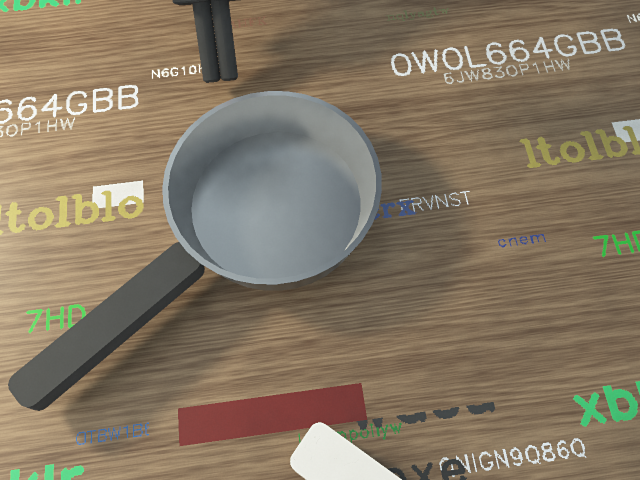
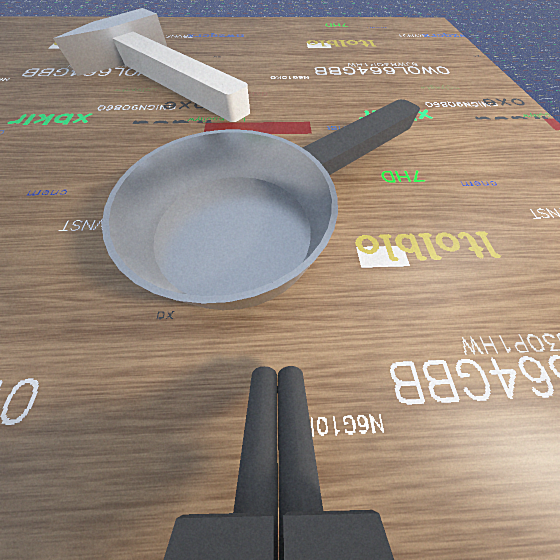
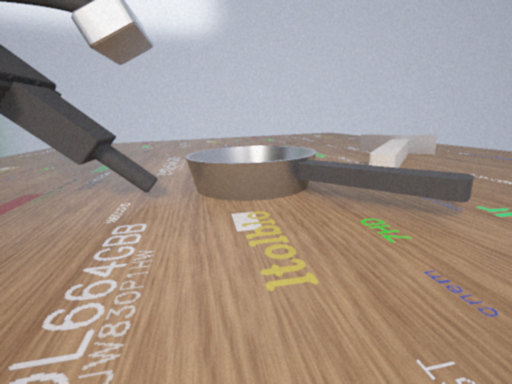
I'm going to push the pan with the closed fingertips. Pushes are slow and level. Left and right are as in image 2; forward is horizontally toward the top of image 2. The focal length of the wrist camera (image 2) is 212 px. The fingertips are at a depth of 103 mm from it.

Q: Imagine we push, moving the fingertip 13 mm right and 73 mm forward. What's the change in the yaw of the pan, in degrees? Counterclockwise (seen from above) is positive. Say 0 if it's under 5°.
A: 16

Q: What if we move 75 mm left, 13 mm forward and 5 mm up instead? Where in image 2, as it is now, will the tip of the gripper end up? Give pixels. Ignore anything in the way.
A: (123, 344)

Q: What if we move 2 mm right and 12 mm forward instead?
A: (282, 348)

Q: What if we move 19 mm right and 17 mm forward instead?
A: (313, 338)

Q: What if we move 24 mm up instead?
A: (277, 371)
